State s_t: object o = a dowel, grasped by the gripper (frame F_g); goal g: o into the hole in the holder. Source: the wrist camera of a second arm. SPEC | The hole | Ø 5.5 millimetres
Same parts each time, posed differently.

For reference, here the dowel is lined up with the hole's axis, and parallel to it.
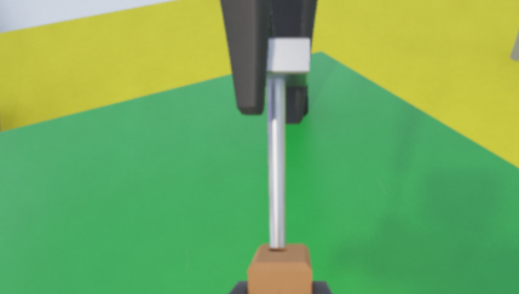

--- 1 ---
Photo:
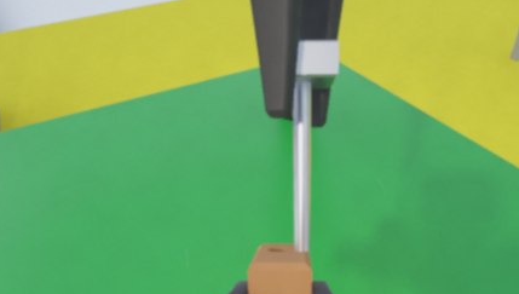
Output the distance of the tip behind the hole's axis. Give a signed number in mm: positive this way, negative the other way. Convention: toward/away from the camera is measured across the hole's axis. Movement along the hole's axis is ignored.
-1.1
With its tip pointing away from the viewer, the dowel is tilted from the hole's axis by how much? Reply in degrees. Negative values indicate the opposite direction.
1
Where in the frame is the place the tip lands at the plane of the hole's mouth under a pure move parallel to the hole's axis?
(302, 250)

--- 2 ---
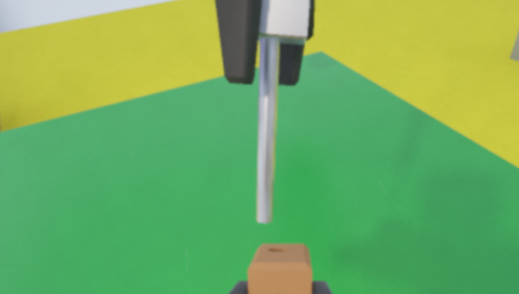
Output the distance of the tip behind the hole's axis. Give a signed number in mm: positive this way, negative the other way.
-1.2
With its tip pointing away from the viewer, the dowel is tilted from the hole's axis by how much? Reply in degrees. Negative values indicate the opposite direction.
11
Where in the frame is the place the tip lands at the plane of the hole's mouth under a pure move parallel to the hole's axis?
(265, 250)

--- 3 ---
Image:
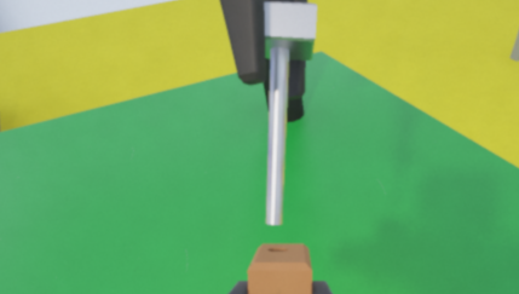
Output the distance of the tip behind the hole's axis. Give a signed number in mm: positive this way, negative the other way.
-2.1
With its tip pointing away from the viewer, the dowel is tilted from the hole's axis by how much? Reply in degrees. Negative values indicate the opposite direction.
-1
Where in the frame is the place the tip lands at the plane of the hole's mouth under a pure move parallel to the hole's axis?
(274, 251)

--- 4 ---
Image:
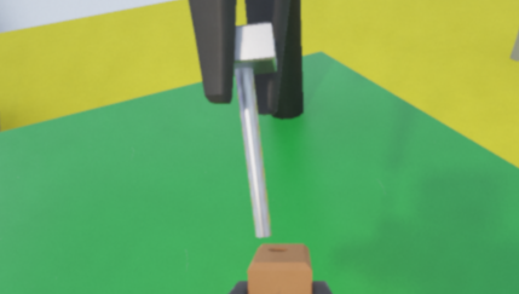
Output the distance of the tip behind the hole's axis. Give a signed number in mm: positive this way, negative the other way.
1.5
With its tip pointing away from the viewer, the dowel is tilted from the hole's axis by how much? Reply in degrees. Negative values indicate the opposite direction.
1
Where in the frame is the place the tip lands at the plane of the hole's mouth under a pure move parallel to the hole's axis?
(264, 248)

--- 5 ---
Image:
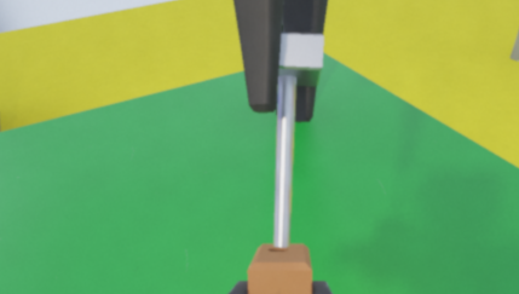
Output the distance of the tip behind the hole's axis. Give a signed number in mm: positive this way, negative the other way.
-2.8
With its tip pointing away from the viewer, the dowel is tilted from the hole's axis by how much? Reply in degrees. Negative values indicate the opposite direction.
-3
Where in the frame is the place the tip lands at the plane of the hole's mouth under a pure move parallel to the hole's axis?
(281, 251)

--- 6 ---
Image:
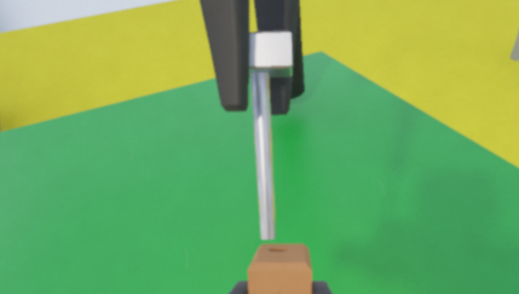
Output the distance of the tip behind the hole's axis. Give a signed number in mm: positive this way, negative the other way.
3.4
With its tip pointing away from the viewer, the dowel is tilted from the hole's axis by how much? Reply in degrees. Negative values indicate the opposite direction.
4
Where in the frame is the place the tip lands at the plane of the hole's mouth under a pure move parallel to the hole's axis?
(268, 247)

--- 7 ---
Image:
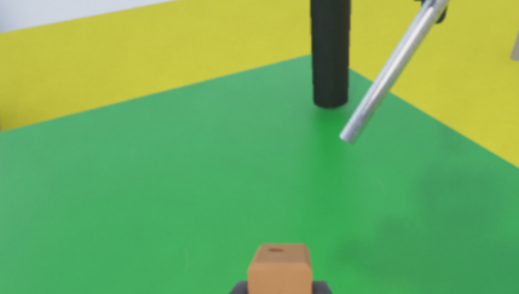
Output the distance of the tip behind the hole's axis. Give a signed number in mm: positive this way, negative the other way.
2.5
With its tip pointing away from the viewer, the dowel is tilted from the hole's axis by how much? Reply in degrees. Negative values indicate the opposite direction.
14
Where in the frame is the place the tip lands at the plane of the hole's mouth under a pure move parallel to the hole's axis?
(342, 248)
